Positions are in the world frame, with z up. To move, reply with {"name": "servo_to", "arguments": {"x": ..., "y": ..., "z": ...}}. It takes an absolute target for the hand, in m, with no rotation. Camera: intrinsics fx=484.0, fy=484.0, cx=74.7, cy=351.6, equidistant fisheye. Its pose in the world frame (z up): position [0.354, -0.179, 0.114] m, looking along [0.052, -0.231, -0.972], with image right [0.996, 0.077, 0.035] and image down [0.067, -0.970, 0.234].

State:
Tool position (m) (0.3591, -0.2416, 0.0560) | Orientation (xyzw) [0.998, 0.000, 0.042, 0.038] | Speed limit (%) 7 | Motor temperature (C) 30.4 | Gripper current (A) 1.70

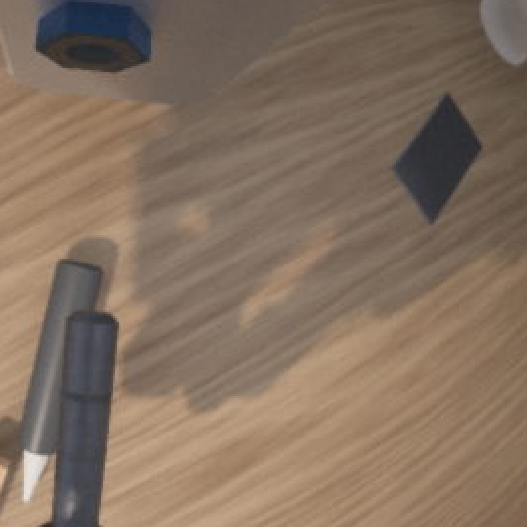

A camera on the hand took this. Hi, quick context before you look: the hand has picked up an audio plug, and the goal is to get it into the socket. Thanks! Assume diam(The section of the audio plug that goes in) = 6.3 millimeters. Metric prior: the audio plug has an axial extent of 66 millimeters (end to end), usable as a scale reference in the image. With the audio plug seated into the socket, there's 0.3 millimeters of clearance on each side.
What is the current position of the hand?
(0.3591, -0.2416, 0.0560)

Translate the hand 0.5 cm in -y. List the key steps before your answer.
Now at (0.3591, -0.2416, 0.0560)
Move by (0.0000, -0.0050, 0.0000)
x: 0.3591 + 0.0000 = 0.3591
y: -0.2416 - 0.0050 = -0.2466
z: 0.0560 + 0.0000 = 0.0560
=> {"name": "servo_to", "arguments": {"x": 0.3591, "y": -0.2466, "z": 0.0560}}

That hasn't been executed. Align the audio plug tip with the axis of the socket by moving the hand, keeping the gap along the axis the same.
{"name": "servo_to", "arguments": {"x": 0.3568, "y": -0.2416, "z": 0.0531}}
